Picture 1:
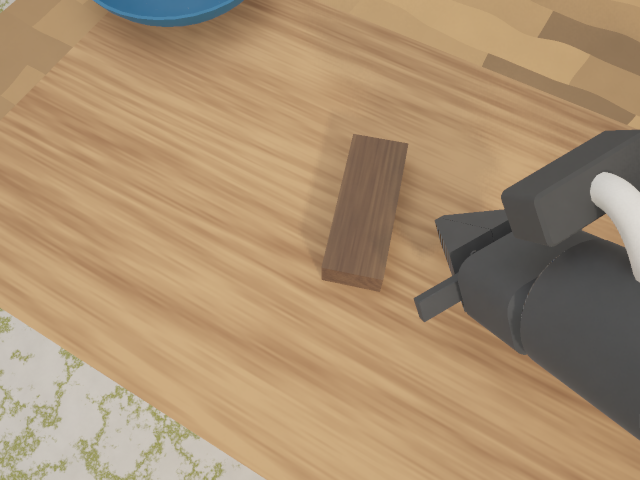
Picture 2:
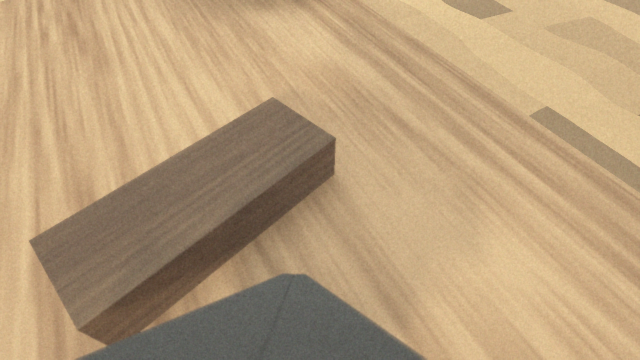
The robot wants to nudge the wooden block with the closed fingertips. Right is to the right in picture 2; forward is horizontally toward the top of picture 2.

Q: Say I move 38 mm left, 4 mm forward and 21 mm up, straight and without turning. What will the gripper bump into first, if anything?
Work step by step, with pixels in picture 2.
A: Path of the gripper's tip: [294, 298] to [154, 256]
Height above the table: 11 mm to 31 mm
Nothing is in the way.
Answer: Nothing

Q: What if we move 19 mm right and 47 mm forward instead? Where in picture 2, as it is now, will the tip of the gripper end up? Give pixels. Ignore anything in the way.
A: [347, 184]
